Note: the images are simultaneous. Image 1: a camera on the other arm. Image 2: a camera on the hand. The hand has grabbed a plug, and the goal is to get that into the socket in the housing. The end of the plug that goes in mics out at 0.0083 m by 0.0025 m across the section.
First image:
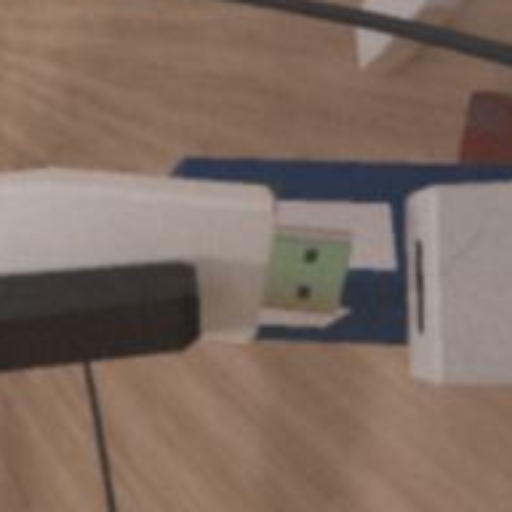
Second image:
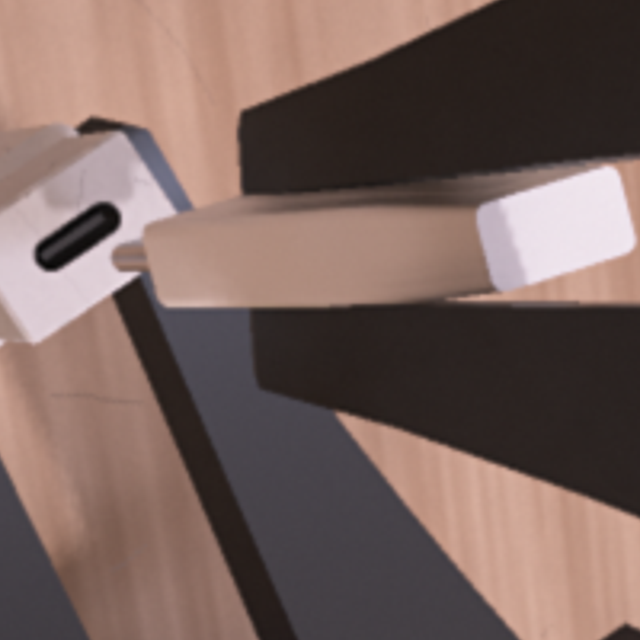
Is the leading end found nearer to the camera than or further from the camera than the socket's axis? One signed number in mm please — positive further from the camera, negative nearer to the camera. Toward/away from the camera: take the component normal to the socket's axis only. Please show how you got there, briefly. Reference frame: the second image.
The second image: leading end at (149, 249), socket at (77, 236)
The first image: leading end at (344, 274), socket at (420, 286)
Let g be the gap along the axis, d the offset away from the second image's camera, and s the offset downward in the second image
s ≈ 1.2 mm
In the second image it looks 5.4 mm out along the axis: 0.52 g + 0.86 d - 0.01 s = 5.4
In the first image it looks 6.0 mm out along the axis: 0.98 g - 0.09 d - 0.15 s = 6.0
Solving: g = 6.5 mm, d = 2.3 mm
Answer: 2.3
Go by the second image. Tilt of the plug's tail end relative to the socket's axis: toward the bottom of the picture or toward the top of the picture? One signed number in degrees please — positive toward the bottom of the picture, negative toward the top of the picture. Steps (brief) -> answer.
Leading end at (149, 249)
30 mm back along its center line: (502, 231)
If it were straight, that would be at (439, 246)
The difference has a component of 13.9 px toward the top of the picture
At about 14.95 px/mm, that's 13.9 / 14.95 = 0.9 mm
Its tail end leans asin(0.9 / 30) = 2° that way, so its leading end points toward the bottom of the picture
Answer: -2
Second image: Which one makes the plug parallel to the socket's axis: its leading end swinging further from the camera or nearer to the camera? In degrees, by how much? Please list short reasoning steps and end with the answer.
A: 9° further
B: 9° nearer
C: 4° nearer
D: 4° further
Leading end at (149, 249)
30 mm back along its center line: (502, 231)
If it were straight, that would be at (439, 246)
The difference has a component of 68.1 px further from the camera
At about 14.74 px/mm, that's 68.1 / 14.74 = 4.6 mm
Its tail end leans asin(4.6 / 30) = 9° that way, so its leading end points nearer to the camera
Answer: A
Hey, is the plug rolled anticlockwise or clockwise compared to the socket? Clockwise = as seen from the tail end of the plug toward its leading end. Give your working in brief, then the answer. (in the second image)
Across its leading end, its midline runs from (146, 235) to (153, 263)
Matched to the socket, that would run from (142, 237) to (157, 261)
So it's rolled about 19° clockwise
Answer: Clockwise
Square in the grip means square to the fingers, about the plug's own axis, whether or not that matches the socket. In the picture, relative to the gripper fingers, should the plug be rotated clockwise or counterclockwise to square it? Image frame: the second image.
It should be rotated clockwise.
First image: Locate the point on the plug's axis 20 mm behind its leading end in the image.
(119, 250)
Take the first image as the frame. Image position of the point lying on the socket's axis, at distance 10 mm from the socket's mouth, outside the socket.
(300, 289)
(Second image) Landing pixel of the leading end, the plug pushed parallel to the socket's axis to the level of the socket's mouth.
(103, 250)
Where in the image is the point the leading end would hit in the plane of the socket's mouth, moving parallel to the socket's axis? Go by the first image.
(424, 272)
